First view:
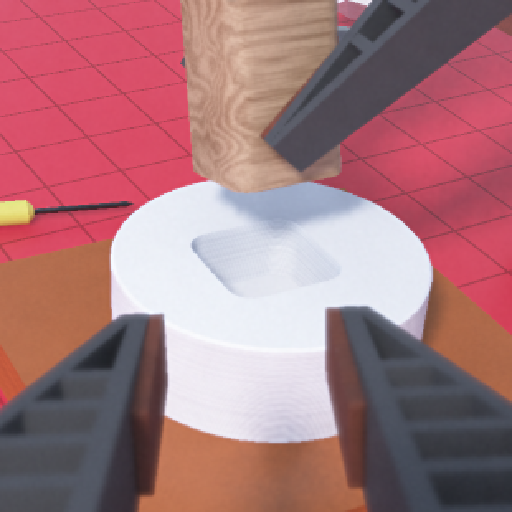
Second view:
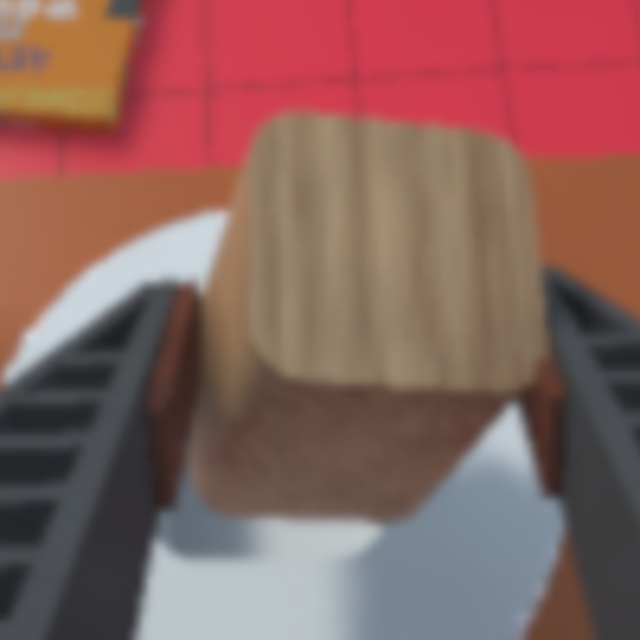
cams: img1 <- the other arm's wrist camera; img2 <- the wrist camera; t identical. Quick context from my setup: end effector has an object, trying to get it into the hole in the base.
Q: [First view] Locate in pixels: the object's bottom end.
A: [266, 170]
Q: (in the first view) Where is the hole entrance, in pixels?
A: [265, 256]
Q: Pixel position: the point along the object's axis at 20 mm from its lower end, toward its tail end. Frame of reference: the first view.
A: [262, 87]
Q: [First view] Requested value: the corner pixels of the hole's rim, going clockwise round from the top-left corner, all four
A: [182, 239], [288, 215], [350, 274], [239, 303]
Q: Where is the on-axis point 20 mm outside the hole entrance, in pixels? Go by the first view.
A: [270, 185]
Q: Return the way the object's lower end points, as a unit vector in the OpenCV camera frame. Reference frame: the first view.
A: [0.05, 0.89, 0.44]
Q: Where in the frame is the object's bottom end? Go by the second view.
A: [309, 406]
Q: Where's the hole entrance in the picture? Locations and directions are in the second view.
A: [267, 448]
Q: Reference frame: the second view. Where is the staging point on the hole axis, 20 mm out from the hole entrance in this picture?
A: [256, 392]
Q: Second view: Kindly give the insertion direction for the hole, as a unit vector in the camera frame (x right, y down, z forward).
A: [0.00, 0.39, 0.92]
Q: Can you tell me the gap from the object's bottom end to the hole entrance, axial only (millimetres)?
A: 20
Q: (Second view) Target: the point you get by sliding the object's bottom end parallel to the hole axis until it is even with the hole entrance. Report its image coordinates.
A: [315, 463]
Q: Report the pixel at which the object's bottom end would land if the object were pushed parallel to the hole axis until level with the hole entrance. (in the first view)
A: [261, 242]
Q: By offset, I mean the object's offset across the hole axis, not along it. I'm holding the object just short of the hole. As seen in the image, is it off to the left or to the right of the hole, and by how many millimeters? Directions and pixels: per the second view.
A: To the right, 6 mm
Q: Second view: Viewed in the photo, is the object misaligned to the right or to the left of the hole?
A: Right
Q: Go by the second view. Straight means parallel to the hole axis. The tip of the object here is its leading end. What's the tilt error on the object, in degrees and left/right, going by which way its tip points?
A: 13.9° left
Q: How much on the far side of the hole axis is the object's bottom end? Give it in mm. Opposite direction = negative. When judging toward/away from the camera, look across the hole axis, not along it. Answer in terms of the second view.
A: -3
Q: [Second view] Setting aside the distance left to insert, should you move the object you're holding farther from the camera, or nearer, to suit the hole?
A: Farther
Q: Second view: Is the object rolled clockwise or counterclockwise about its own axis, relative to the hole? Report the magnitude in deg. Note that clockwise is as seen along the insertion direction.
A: 0.0°
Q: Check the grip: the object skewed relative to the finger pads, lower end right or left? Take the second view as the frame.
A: left
